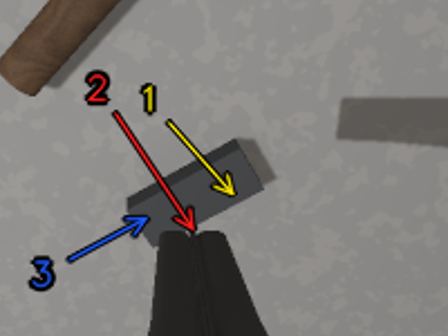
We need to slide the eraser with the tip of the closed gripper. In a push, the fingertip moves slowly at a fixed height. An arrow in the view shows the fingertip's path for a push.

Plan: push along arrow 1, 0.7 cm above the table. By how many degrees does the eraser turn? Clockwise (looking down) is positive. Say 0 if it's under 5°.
48
